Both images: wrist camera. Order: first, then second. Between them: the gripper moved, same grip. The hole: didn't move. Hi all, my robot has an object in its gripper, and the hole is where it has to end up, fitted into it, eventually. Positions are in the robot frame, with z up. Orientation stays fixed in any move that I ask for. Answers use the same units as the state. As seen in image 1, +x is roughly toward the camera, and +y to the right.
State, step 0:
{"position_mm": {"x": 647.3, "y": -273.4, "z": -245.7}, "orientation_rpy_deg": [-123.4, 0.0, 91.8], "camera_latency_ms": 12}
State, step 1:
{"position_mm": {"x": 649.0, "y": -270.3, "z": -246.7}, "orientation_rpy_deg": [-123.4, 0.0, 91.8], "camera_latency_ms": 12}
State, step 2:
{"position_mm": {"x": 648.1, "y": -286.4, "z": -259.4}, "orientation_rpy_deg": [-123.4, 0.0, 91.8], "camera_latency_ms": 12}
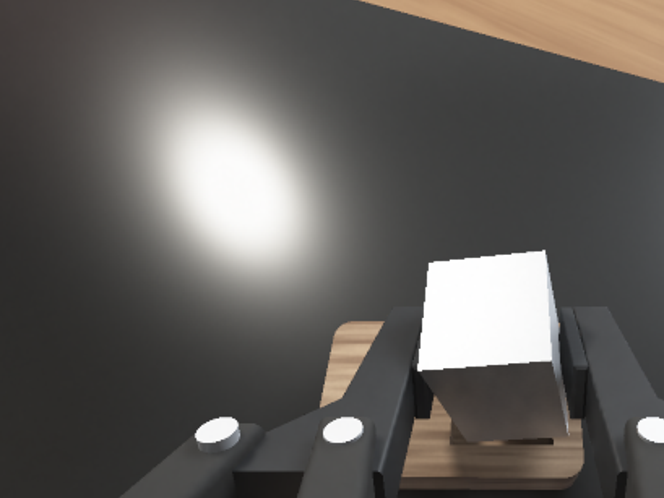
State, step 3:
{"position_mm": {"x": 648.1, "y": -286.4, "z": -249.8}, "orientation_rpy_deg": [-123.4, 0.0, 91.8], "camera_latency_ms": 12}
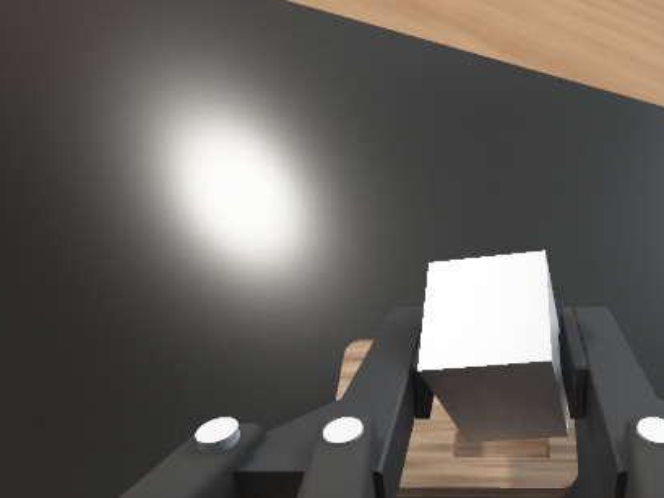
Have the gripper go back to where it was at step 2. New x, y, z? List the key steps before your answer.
Now at {"x": 648.1, "y": -286.4, "z": -249.8}
Move by {"x": 0.0, "y": 0.0, "z": -9.6}
x: 648.1 + 0.0 = 648.1
y: -286.4 + 0.0 = -286.4
z: -249.8 - 9.6 = -259.4
Answer: {"x": 648.1, "y": -286.4, "z": -259.4}
